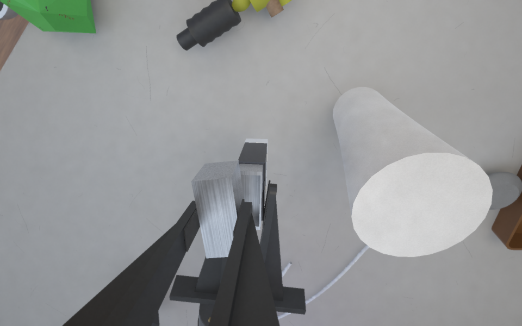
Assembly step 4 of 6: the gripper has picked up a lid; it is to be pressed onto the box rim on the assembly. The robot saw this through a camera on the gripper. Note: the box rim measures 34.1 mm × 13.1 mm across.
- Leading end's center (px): [227, 196]
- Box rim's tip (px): [249, 201]
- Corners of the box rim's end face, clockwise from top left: [237, 170], [262, 171], [260, 229], [236, 228]
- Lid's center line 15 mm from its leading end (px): [222, 209]
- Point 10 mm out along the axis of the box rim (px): [247, 209]
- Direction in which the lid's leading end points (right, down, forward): [0.05, -0.30, 0.95]
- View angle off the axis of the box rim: 25.9°
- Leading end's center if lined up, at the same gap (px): [248, 204]
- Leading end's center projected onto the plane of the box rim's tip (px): [228, 193]

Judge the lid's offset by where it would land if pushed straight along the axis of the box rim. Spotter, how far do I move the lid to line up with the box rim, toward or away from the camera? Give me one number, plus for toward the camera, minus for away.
-1 mm

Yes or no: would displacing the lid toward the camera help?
No

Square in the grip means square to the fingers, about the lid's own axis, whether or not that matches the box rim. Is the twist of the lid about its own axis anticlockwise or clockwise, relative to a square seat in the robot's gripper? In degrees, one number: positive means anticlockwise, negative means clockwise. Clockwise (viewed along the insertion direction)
6.6

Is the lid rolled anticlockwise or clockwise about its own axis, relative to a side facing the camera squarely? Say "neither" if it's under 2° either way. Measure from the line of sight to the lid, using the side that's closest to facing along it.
Anticlockwise

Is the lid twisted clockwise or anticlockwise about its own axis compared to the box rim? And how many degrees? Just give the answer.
8.0° anticlockwise

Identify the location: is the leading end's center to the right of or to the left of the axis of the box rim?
Left

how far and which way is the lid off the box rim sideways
12 mm left
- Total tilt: 0.8°
